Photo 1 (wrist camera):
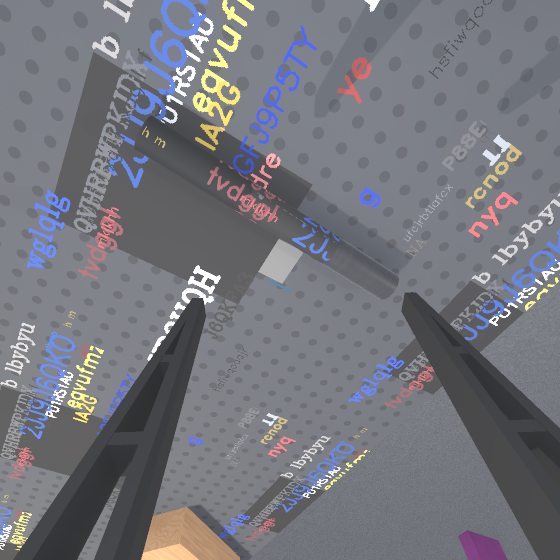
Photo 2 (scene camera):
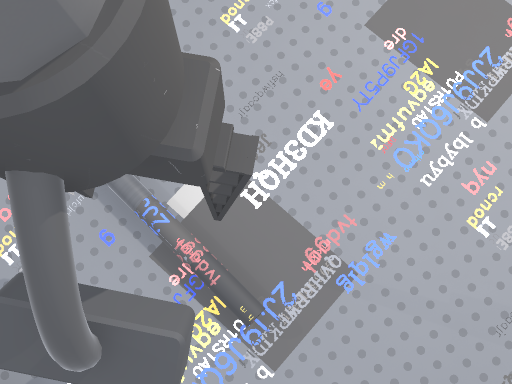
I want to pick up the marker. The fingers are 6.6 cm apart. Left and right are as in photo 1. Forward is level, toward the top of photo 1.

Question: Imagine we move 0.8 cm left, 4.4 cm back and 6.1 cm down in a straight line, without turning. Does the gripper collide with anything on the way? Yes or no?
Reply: No
